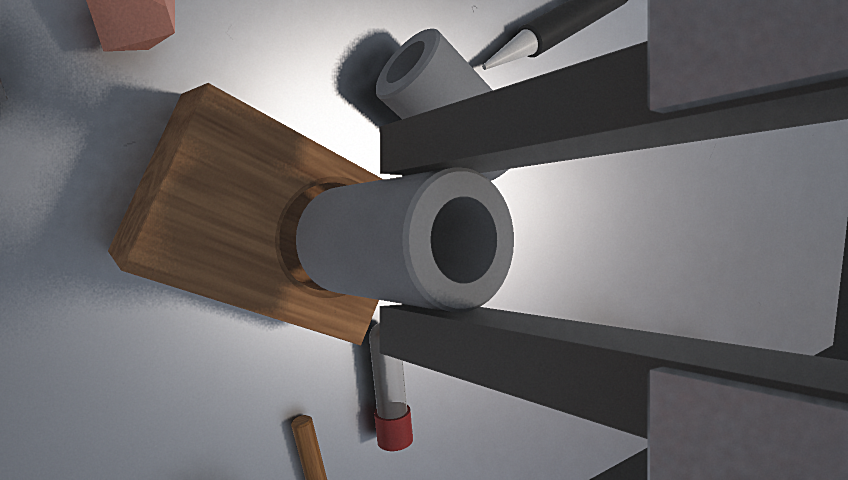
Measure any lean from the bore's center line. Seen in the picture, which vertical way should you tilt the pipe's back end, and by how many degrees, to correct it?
Down, 8°
